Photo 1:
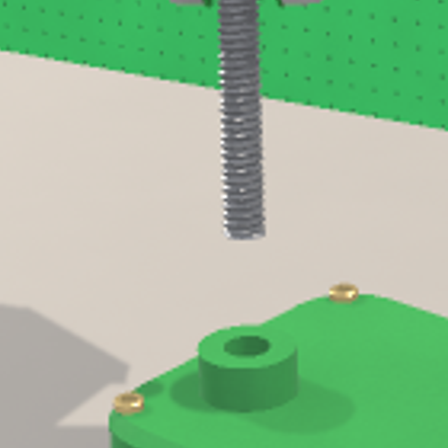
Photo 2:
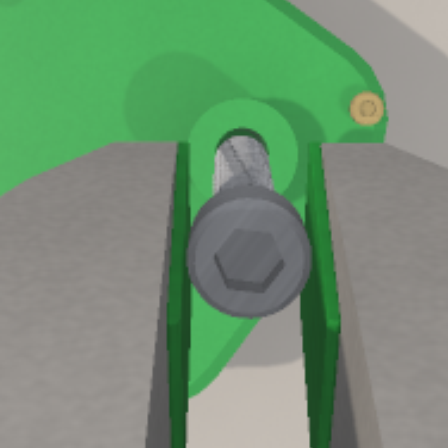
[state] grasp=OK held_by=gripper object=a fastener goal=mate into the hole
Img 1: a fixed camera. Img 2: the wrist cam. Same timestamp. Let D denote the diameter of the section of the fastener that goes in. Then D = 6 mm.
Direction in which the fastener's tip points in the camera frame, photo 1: [0.03, 0.97, 0.23]
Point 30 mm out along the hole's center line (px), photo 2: (248, 158)
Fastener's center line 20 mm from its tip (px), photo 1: (240, 92)
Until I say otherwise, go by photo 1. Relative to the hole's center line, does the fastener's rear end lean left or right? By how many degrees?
2° right
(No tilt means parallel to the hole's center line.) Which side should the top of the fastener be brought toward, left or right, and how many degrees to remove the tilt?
Left, 2°
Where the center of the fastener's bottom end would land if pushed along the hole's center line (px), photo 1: (250, 344)
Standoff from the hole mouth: 17 mm
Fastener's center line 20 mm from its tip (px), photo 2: (244, 198)
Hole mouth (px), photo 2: (241, 154)
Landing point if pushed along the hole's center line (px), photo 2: (238, 158)
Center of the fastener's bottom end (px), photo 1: (244, 235)
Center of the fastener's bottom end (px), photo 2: (241, 161)
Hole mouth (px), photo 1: (247, 346)
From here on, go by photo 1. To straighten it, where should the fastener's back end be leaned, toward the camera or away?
It should be leaned toward the camera.
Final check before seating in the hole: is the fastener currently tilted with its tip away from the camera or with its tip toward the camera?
It is tilted with its tip 9° toward the camera.
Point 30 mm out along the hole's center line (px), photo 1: (236, 147)
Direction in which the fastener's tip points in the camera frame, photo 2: [0.03, -0.20, 0.98]
